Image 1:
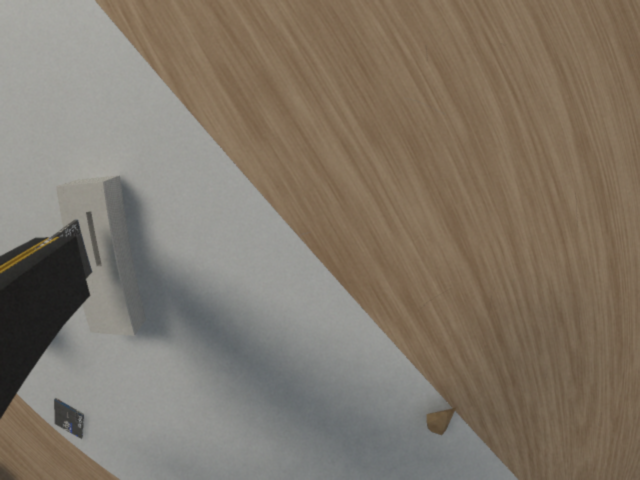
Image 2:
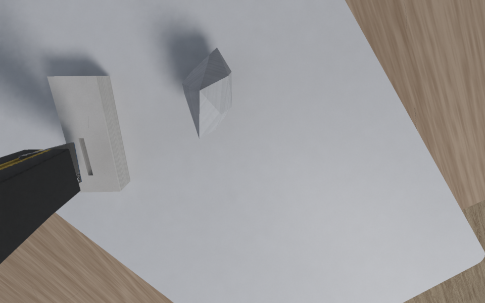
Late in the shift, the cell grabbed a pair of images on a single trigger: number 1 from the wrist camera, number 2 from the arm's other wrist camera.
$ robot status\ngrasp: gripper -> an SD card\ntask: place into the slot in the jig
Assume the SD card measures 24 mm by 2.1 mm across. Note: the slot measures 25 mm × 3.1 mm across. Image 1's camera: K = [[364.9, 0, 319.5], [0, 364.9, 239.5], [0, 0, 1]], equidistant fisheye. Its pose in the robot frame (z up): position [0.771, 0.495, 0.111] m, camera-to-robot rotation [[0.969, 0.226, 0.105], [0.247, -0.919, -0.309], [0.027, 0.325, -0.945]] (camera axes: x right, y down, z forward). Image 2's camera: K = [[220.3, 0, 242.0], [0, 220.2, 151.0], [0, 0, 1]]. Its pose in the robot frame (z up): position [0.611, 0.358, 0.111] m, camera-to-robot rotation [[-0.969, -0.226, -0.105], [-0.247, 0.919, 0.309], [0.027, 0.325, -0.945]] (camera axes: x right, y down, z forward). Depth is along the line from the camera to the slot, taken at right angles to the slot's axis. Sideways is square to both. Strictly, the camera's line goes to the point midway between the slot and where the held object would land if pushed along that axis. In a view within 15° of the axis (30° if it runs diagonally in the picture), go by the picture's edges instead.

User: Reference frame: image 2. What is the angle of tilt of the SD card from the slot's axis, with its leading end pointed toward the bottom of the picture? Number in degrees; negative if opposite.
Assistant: 5

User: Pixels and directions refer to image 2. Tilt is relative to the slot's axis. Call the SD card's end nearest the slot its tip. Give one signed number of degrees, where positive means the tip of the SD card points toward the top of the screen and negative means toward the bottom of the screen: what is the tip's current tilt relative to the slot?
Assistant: -5

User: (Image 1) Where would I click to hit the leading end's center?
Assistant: (83, 246)

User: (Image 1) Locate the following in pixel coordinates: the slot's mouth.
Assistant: (93, 239)

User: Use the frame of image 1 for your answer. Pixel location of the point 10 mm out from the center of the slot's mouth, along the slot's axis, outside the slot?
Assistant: (81, 247)

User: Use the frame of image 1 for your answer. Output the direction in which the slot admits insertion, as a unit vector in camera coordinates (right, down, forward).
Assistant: [-0.03, -0.32, 0.95]

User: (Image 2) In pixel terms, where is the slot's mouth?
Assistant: (86, 157)

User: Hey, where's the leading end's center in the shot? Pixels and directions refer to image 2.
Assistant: (76, 162)

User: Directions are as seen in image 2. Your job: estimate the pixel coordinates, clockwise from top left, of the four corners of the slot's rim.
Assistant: (78, 138), (83, 138), (93, 175), (88, 175)

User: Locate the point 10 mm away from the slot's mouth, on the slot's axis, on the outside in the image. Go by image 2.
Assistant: (74, 163)

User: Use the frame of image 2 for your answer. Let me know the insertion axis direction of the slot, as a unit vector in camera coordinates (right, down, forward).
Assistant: [-0.03, -0.32, 0.95]

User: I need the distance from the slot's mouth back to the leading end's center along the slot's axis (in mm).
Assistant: 9 mm

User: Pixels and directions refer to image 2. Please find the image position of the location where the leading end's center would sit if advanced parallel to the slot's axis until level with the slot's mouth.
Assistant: (85, 157)

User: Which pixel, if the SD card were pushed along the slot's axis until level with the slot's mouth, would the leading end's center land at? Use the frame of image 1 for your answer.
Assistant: (93, 239)

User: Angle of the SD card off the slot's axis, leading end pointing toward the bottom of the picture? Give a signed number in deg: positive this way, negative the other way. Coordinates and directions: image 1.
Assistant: -5

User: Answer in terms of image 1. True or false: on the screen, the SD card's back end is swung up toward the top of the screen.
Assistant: False
